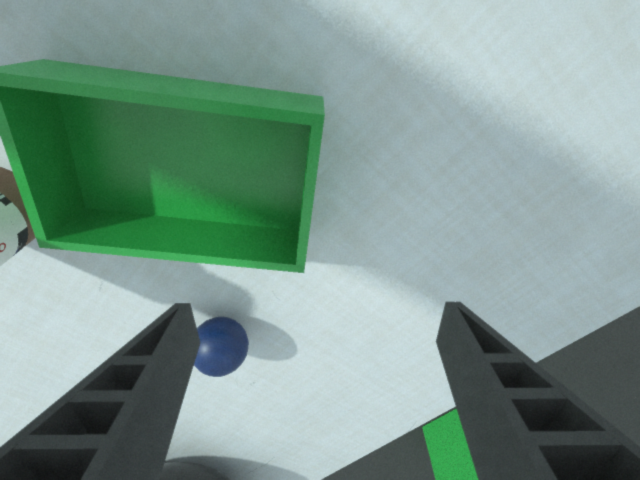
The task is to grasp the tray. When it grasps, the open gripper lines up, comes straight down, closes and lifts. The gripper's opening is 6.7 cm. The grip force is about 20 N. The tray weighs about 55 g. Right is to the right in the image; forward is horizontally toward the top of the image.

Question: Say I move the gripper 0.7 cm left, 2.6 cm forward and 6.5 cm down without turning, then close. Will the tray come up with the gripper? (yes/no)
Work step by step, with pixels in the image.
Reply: Open fingertips: [213, 153] and [385, 152]
Their height above the table: 2.0 cm
Way in: clear.
The fingers overlap it by 1.2 cm from their tips.
Width at the pads: 0.5 cm
Once gripped, the pads press on it head-on.
Weight: about 55 g
Center of mass: [184, 168], 5.5 cm horizontally from the middle of where it's gripped
The pads can hold that.
Answer: yes

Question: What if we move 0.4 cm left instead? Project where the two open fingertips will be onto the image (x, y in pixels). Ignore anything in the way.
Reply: [179, 323] and [424, 322]

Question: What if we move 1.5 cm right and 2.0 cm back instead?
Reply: [257, 371] and [477, 370]
